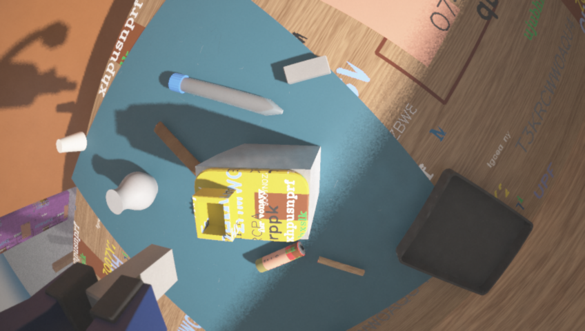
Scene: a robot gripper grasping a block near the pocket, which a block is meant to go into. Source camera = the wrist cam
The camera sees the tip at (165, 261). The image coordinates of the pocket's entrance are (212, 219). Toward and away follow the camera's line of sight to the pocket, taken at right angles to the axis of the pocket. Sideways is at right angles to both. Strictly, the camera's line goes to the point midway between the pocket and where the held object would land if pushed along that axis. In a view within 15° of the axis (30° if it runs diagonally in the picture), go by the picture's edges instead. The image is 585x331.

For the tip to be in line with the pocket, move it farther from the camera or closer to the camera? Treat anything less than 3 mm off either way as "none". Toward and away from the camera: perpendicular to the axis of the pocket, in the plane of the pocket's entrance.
closer
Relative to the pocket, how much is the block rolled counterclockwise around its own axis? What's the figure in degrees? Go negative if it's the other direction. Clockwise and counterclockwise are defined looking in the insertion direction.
-1
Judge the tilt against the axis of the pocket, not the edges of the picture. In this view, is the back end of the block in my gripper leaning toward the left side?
Yes
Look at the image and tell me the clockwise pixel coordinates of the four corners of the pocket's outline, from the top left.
(197, 201), (223, 203), (226, 236), (201, 233)
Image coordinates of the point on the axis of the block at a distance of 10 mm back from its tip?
(150, 274)
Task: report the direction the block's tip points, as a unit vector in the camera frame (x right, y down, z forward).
[0.18, -0.18, 0.97]
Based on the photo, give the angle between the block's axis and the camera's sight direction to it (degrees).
49°
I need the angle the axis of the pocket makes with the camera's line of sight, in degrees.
33°
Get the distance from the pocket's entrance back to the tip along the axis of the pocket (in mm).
39.8 mm
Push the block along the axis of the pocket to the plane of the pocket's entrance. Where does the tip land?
(203, 220)
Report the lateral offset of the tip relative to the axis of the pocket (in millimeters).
5.2 mm
